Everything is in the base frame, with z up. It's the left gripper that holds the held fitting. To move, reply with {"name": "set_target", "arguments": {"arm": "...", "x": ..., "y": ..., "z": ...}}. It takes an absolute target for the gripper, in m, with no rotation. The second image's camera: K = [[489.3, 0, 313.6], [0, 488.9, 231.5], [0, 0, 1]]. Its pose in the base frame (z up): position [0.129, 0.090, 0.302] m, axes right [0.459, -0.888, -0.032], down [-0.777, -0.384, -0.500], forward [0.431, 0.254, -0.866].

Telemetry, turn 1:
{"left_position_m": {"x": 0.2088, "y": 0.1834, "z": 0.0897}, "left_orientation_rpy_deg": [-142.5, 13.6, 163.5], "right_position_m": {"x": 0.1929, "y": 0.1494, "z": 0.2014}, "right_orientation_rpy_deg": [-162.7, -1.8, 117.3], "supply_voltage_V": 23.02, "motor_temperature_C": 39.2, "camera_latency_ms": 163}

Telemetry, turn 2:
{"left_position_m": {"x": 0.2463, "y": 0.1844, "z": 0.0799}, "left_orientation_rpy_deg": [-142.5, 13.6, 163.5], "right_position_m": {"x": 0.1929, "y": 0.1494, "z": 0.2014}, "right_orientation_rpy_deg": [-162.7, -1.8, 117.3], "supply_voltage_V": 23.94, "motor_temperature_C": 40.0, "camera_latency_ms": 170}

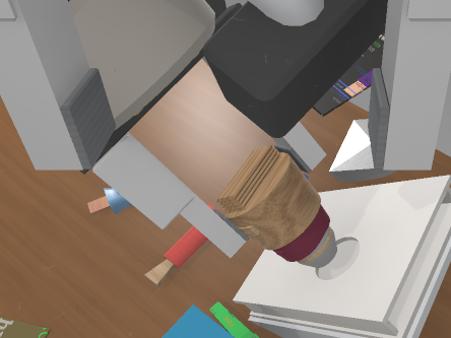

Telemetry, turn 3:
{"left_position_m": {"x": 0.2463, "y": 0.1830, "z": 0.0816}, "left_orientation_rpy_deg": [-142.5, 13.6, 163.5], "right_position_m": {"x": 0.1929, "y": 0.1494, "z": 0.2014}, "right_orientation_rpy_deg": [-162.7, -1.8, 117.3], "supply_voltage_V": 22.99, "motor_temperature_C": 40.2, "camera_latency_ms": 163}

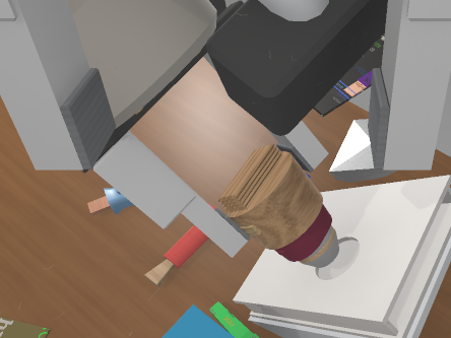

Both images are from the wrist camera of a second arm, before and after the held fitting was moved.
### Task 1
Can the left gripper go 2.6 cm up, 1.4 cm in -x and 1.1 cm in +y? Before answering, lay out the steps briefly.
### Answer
Now at {"x": 0.2463, "y": 0.1830, "z": 0.0816}
Move by {"x": -0.0140, "y": 0.0110, "z": 0.0260}
x: 0.2463 - 0.0140 = 0.2323
y: 0.1830 + 0.0110 = 0.1940
z: 0.0816 + 0.0260 = 0.1076
=> {"name": "set_target", "arguments": {"arm": "left", "x": 0.2323, "y": 0.1940, "z": 0.1076}}
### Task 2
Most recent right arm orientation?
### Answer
[-162.7, -1.8, 117.3]
